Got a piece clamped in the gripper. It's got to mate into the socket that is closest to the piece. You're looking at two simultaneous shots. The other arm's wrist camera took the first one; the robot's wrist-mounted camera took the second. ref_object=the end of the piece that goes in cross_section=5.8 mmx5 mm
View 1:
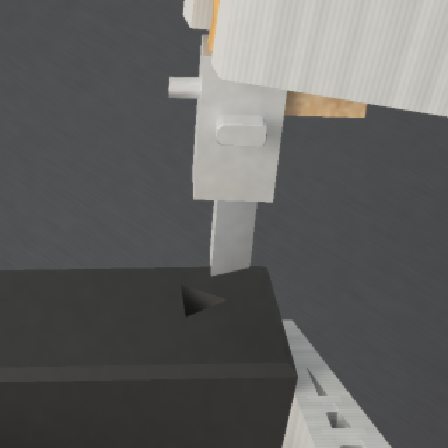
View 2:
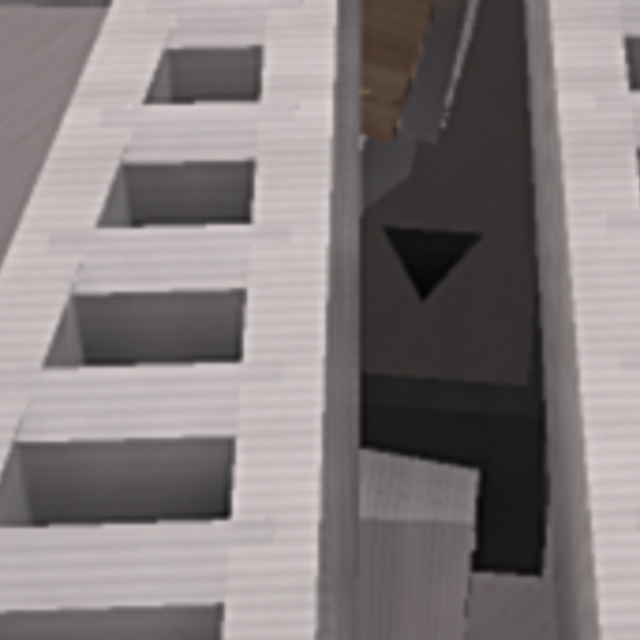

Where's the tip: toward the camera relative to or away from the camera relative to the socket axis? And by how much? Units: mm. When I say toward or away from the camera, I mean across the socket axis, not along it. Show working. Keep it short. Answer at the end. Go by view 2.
View 2: tip at (360, 185), socket at (429, 253)
View 1: tip at (223, 266), socket at (197, 300)
Let g be the gap along the axis, d the offset away from view 2's camera, and s the offset to the right in view 2
s ≈ -4.3 mm
In view 2 it looks 4.5 mm out along the axis: 0.63 g + 0.78 d + 0.02 s = 4.5
In view 1 it looks 4.6 mm out along the axis: 0.78 g - 0.21 d + 0.59 s = 4.6
Solving: g = 8.8 mm, d = -1.2 mm
Final answer: 1.2 mm toward
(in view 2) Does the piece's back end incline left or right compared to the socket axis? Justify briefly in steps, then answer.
Tip at (360, 185)
10 mm back along its center line: (381, 81)
If it were straight, that would be at (354, 77)
The difference has a component of 26.2 px right
At about 16.13 px/mm, that's 26.2 / 16.13 = 1.6 mm
Its back end leans asin(1.6 / 10) = 9° that way, so its tip points left
Final answer: Right
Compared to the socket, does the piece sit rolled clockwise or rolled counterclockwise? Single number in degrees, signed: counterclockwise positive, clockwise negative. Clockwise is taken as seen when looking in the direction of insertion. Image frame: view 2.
-7
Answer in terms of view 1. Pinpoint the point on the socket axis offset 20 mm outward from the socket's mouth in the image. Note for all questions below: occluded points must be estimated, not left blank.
(212, 173)
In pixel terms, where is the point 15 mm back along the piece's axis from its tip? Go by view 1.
(234, 153)
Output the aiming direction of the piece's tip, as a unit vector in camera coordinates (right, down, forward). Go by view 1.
[0.00, 0.83, 0.56]
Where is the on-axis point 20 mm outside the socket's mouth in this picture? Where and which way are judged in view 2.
(423, 45)
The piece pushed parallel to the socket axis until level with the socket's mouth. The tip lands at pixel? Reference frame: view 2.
(365, 272)
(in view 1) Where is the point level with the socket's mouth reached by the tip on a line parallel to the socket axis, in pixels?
(216, 319)
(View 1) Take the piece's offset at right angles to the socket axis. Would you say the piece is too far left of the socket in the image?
No
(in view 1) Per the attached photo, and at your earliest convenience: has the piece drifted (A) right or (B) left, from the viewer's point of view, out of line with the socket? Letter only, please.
A
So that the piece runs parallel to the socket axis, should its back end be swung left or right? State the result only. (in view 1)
Right
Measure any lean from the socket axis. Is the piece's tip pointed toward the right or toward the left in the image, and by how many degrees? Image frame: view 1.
Toward the right, 2°
